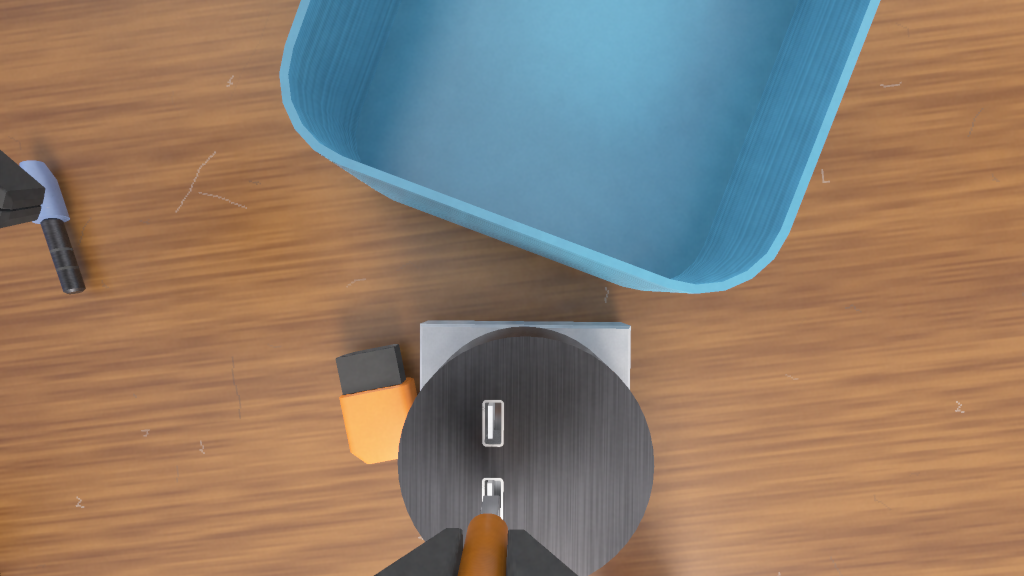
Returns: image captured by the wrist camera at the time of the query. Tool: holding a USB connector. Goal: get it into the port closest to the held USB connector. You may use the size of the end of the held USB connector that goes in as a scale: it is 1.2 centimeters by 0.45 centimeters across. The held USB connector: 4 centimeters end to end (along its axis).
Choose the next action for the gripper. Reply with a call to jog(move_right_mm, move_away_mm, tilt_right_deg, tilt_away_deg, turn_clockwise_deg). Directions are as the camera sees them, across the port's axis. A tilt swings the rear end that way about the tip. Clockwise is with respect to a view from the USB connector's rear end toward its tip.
jog(-0.2, 0.0, 0, 0, 0)
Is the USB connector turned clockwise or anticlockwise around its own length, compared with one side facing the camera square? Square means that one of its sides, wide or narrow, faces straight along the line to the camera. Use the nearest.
anticlockwise
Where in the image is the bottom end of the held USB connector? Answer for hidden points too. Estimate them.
[491, 516]
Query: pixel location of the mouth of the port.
[492, 500]
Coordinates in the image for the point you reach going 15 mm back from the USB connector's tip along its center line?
[486, 551]
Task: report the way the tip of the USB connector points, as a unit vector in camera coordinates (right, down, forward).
[0.02, -0.02, 1.00]
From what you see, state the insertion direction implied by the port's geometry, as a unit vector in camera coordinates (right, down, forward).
[0.02, -0.02, 1.00]
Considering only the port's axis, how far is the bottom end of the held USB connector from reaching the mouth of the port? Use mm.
8.1 mm
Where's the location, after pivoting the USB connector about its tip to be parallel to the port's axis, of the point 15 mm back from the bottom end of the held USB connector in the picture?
[486, 551]
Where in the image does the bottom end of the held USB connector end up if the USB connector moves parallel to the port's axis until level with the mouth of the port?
[493, 501]
